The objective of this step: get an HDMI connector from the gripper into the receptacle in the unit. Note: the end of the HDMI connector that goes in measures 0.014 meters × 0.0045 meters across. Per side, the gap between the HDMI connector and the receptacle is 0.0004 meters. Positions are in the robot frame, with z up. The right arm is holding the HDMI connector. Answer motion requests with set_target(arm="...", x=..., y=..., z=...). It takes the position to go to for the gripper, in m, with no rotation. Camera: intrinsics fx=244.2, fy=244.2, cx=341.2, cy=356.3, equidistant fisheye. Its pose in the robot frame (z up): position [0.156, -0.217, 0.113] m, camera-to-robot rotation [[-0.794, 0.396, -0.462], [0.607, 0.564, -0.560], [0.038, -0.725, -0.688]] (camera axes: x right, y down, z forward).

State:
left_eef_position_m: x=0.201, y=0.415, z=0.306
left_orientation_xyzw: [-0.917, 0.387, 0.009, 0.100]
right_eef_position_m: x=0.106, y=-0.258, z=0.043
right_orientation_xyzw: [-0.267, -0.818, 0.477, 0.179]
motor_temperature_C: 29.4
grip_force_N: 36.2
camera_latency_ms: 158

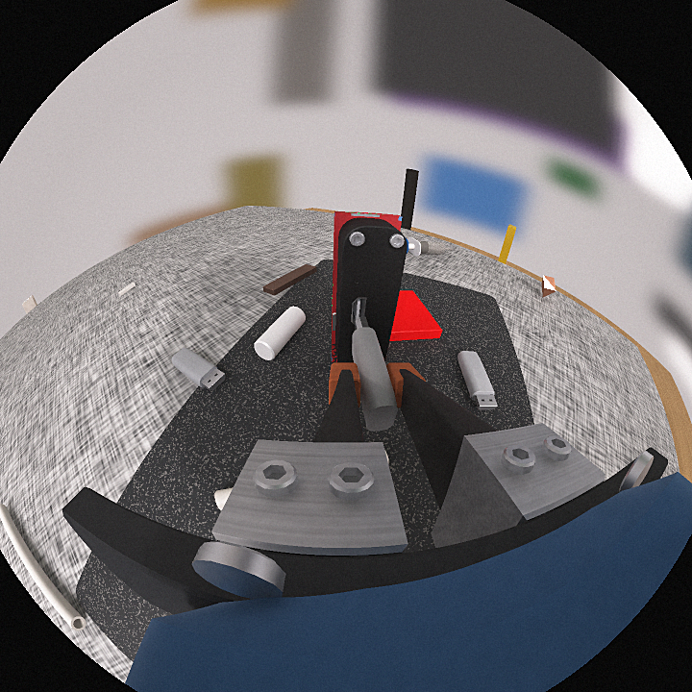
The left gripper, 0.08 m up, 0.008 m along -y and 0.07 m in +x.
set_target(arm="left", x=0.271, y=0.407, z=0.386)

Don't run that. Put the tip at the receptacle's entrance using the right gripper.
set_target(arm="right", x=0.101, y=-0.265, z=0.046)

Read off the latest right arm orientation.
[-0.267, -0.818, 0.477, 0.179]
